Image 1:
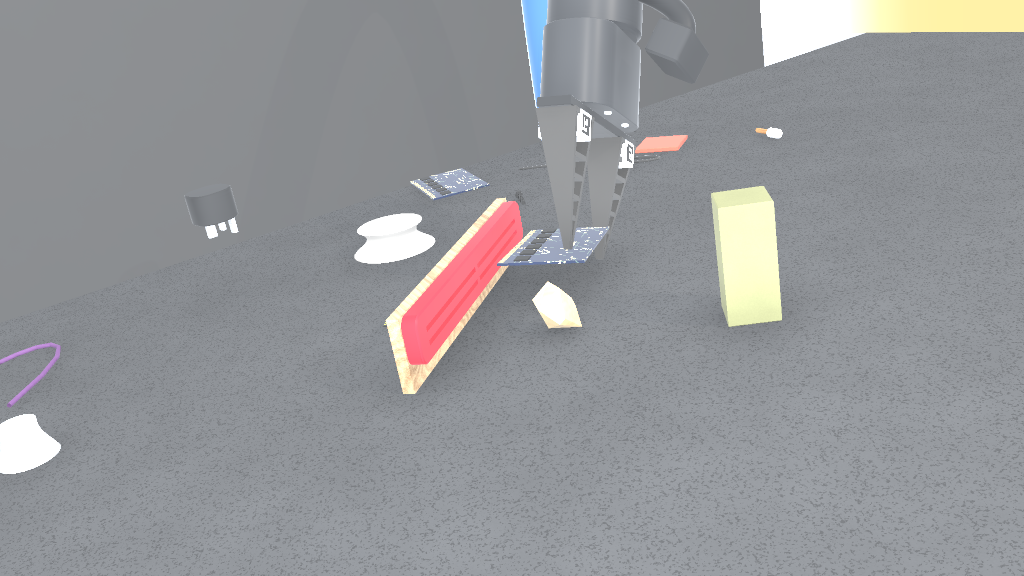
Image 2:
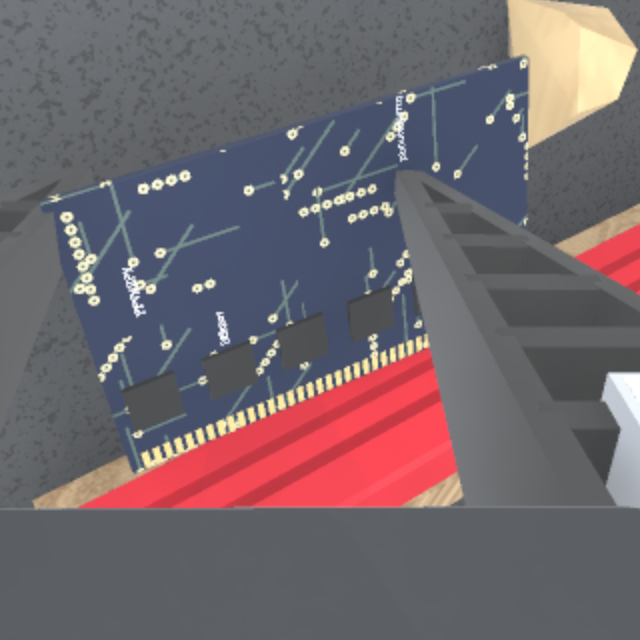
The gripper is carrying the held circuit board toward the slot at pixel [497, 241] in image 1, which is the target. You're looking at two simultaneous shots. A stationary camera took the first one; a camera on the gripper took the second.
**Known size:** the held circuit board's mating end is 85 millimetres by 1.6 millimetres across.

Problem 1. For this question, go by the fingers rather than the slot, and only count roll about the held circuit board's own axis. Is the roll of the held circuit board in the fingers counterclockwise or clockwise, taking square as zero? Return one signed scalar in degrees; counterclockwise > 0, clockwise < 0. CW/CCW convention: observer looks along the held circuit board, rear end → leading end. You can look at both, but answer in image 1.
23
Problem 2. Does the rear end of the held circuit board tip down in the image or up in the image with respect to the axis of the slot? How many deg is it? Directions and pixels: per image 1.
down, 1°
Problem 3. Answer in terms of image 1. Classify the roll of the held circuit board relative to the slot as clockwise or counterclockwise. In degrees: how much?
clockwise, 6°
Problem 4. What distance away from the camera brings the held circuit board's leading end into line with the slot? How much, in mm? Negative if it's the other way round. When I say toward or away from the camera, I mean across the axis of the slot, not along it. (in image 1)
0.3
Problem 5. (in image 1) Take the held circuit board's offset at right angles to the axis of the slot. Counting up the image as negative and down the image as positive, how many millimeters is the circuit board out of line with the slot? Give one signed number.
+4.2 mm
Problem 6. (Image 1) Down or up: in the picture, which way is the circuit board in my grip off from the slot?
down
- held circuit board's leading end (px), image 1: (515, 247)
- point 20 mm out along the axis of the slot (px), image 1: (525, 239)
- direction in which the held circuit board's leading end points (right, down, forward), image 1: [-0.96, 0.03, 0.29]
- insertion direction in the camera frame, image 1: [-0.95, 0.05, 0.32]
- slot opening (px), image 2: (352, 442)
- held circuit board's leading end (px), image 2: (344, 381)
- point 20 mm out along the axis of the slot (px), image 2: (345, 367)
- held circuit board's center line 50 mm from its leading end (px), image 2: (313, 152)
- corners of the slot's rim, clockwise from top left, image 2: (148, 547), (508, 350), (518, 357), (154, 560)
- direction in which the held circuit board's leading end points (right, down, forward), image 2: [0.13, 0.87, 0.47]
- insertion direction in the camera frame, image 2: [0.10, 0.87, 0.48]
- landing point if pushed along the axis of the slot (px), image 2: (349, 426)
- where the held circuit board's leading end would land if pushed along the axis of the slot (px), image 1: (497, 248)
